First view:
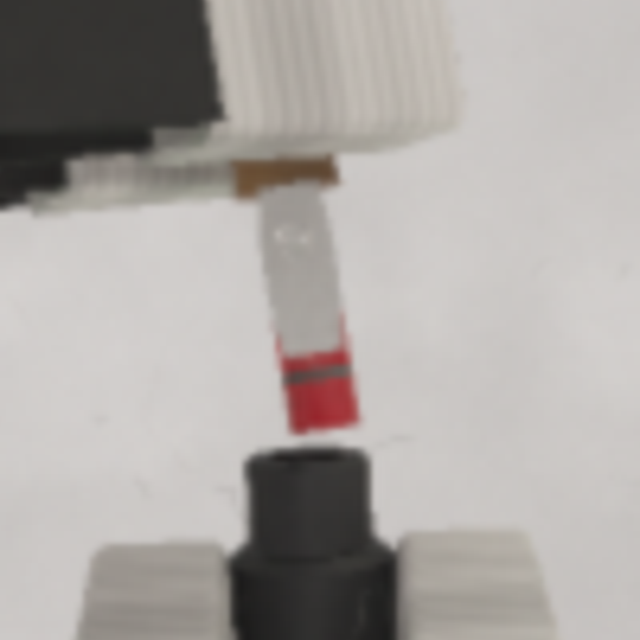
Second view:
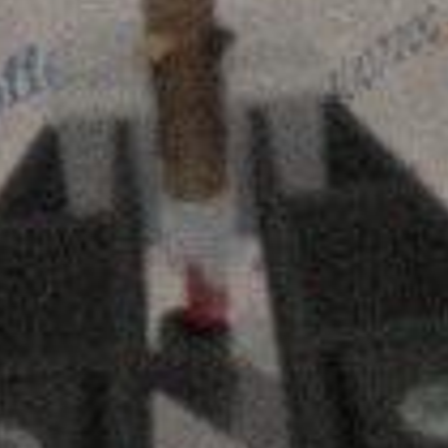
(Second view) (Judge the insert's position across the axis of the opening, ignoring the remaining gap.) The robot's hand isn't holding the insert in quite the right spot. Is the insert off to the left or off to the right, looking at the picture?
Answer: It's off to the right.

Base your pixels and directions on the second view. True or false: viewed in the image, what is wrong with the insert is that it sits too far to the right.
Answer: True

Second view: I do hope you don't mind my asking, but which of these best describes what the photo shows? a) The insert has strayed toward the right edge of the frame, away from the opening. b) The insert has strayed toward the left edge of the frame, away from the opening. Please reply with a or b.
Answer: a

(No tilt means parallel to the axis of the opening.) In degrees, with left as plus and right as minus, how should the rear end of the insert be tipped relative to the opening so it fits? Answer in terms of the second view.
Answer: -10°

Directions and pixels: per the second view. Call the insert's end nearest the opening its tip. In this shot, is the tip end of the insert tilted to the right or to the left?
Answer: It's tilted to the right.

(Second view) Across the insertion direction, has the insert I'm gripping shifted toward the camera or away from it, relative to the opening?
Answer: It has shifted away from the camera.

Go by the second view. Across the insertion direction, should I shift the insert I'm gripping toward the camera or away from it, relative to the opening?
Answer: I should shift it toward the camera.

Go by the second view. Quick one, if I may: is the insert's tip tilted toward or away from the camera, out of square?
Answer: Away
